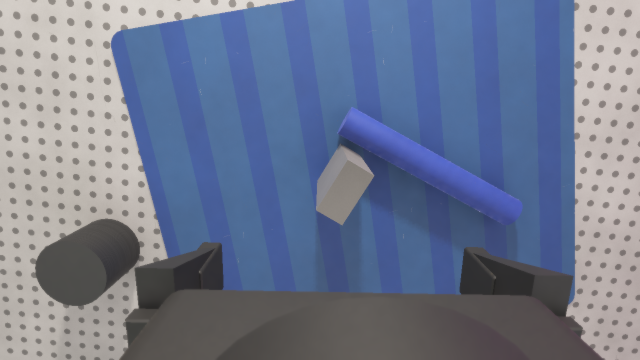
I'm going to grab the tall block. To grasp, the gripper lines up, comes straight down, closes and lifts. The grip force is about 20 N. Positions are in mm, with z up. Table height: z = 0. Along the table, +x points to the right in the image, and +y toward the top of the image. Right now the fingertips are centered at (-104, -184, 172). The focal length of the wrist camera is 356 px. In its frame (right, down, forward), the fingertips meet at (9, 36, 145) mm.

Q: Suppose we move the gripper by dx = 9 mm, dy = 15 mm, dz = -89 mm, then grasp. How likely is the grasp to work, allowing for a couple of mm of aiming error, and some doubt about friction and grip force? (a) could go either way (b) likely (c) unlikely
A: a
